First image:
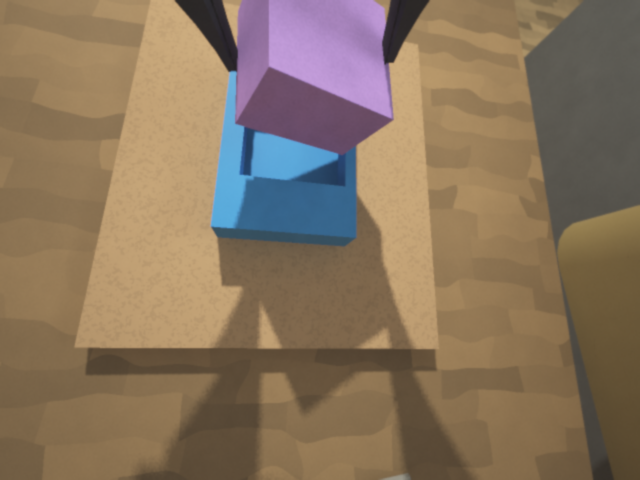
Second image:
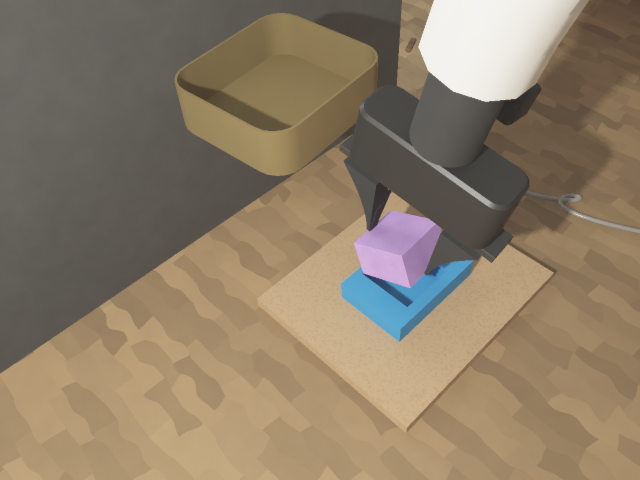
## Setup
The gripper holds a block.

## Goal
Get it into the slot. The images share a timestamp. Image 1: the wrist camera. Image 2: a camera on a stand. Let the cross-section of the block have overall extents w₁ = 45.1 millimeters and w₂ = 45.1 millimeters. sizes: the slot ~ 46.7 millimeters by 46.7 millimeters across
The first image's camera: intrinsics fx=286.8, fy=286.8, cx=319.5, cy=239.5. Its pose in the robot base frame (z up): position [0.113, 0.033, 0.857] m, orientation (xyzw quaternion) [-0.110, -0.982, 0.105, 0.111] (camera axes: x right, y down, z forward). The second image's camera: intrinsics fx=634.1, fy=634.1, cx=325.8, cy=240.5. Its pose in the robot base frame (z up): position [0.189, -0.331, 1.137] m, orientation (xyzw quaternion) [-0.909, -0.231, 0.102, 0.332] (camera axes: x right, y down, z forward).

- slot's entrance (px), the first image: [296, 133]
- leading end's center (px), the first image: [293, 88]
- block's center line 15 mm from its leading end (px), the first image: [313, 62]
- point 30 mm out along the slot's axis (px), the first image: [306, 85]
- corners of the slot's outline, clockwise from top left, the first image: [248, 82], [346, 98], [345, 186], [239, 174]
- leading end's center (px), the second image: [404, 263]
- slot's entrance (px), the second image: [403, 272]
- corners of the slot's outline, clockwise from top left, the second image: [361, 273], [400, 240], [446, 271], [407, 307]
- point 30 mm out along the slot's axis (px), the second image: [406, 247]
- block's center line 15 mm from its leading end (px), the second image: [400, 247]
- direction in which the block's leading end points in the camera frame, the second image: [0.28, 0.81, 0.52]
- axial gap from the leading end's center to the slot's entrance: 20.6 mm
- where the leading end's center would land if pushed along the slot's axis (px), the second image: [402, 279]
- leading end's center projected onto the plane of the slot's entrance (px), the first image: [288, 121]
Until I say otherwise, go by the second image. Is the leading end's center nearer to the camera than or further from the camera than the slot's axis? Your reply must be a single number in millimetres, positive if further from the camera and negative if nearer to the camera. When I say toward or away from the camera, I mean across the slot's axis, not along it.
-7.1
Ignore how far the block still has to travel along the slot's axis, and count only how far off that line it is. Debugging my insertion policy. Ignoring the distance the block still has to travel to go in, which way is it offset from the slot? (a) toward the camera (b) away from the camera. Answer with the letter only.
a
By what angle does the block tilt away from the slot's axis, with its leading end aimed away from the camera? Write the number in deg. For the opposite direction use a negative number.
-13.9
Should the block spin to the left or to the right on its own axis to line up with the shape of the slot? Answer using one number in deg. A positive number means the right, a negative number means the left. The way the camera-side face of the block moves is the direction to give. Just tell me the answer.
-4.4
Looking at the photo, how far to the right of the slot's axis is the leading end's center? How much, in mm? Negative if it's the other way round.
-0.3
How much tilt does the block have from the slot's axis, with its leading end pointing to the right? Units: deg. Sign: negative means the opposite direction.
16.6
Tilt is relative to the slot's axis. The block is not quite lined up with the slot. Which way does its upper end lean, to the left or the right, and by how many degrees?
To the left, 16.6°
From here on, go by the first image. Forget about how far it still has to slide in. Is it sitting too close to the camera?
No
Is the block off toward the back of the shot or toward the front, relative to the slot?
Toward the back
